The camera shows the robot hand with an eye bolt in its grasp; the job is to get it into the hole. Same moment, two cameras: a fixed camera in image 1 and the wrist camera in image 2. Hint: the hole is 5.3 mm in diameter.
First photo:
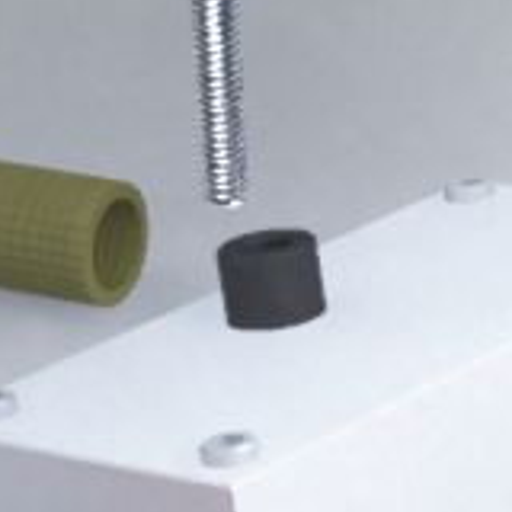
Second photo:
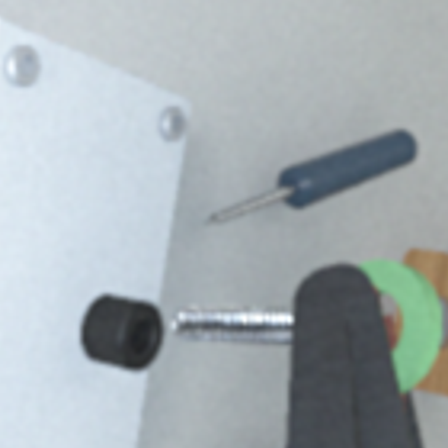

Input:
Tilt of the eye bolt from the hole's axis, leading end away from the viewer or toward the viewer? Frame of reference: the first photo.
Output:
Away

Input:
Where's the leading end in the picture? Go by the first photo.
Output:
(225, 197)

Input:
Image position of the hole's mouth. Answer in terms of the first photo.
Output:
(265, 242)

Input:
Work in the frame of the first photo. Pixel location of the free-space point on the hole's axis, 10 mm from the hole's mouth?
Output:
(250, 152)

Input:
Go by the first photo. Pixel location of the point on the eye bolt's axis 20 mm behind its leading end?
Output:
(216, 31)

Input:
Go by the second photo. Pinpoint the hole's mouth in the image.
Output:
(143, 337)

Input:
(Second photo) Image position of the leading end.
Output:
(184, 323)

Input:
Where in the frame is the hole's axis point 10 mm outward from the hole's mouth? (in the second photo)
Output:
(197, 349)

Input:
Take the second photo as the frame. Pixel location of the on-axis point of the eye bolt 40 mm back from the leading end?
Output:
(402, 328)

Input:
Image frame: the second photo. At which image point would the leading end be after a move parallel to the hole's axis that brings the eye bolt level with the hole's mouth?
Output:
(153, 317)

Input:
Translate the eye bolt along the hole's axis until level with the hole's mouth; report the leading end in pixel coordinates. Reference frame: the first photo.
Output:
(233, 250)

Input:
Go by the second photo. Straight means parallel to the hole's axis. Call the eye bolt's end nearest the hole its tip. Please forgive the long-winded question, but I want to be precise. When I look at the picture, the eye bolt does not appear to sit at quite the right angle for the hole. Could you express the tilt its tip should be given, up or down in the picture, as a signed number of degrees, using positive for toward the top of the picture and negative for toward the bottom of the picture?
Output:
+6°

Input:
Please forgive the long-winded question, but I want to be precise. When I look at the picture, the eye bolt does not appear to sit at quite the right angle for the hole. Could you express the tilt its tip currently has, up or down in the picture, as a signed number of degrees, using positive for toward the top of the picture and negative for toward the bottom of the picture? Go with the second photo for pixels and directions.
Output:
-6°

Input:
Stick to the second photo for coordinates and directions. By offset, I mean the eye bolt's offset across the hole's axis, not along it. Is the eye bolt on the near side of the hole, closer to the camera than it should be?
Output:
No
